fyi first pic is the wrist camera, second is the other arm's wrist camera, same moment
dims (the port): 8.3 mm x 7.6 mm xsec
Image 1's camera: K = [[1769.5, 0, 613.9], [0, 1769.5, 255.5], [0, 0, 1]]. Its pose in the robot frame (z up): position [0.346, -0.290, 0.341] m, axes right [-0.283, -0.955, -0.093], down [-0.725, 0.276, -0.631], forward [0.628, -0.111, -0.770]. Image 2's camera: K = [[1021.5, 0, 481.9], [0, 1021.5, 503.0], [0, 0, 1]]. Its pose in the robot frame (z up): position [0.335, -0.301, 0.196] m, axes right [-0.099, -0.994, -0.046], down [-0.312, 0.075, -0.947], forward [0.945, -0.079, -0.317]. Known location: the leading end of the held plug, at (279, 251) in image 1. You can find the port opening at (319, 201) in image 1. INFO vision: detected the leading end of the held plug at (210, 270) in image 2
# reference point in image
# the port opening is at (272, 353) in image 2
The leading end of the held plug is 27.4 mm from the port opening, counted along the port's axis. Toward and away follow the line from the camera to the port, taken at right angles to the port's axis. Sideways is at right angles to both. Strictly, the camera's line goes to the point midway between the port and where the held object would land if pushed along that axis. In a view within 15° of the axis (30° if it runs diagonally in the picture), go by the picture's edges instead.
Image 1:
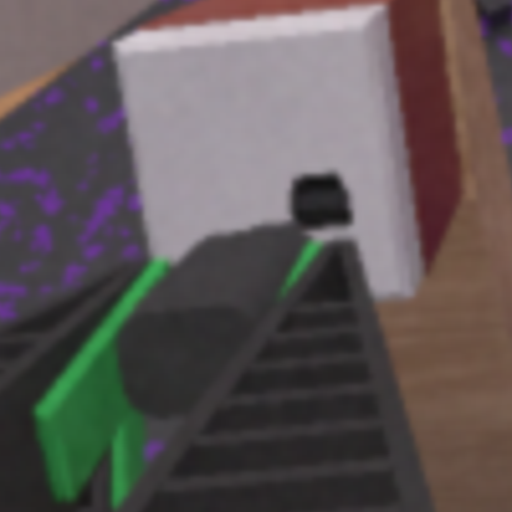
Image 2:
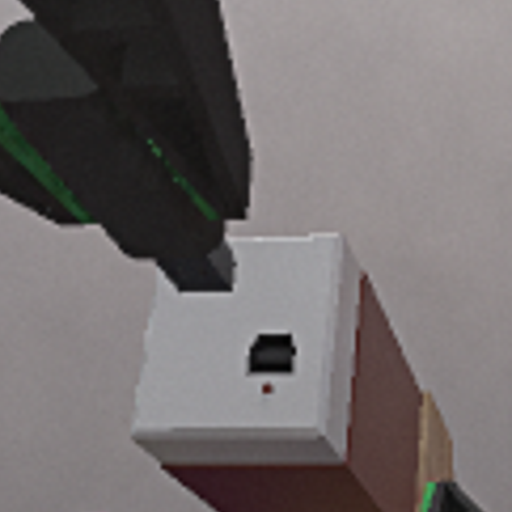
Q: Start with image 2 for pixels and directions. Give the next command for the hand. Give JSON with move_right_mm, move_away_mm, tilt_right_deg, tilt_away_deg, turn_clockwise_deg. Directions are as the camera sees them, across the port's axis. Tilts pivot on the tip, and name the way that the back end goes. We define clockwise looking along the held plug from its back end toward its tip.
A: {"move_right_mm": 0.1, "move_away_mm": 0.0, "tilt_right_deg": 0, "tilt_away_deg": 0, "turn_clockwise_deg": 0}
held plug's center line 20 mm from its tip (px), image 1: (243, 296)
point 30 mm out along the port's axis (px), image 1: (275, 256)
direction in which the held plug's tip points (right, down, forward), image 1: [0.01, -0.24, 0.97]
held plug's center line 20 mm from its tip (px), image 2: (149, 189)
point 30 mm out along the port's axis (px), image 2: (203, 260)
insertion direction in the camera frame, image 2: [0.13, 0.30, 0.94]
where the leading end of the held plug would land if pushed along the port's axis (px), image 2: (271, 354)
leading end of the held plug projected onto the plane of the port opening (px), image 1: (319, 202)
